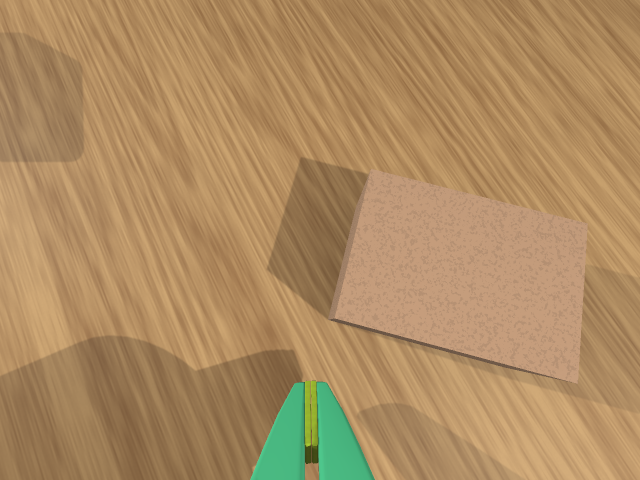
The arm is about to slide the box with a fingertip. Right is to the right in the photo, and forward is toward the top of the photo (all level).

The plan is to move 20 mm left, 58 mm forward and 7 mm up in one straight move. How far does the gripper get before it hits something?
All the way

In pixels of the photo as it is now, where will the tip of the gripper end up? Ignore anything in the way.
(256, 218)
